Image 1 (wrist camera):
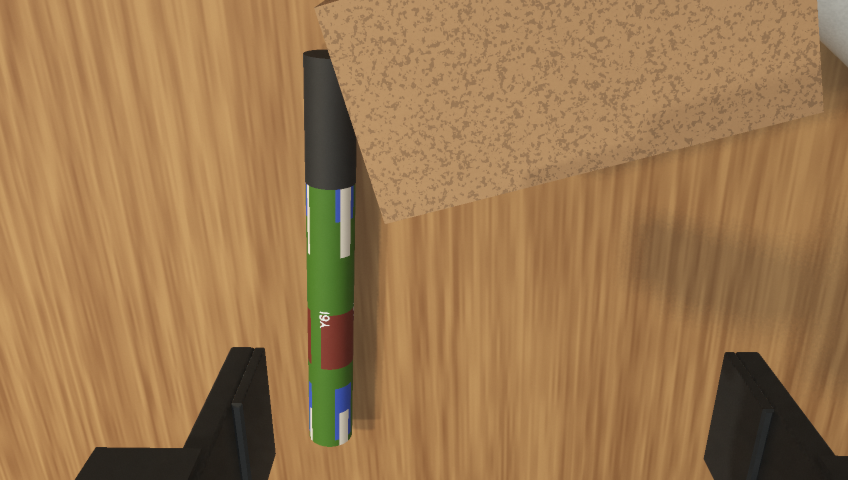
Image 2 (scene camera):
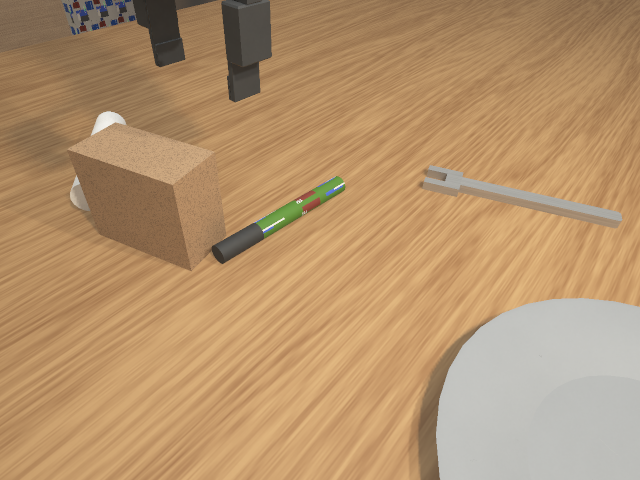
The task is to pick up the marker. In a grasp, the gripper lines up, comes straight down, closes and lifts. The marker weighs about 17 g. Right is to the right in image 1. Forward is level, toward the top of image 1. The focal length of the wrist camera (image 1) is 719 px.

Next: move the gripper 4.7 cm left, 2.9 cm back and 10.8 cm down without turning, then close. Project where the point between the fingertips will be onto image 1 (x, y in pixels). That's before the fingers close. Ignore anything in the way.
(319, 271)

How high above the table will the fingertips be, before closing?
1.6 cm

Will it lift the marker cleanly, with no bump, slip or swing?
No

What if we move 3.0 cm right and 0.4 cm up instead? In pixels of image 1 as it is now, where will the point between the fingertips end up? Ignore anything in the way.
(671, 422)

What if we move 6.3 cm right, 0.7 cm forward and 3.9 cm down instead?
(769, 270)

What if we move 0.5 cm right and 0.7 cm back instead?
(519, 437)
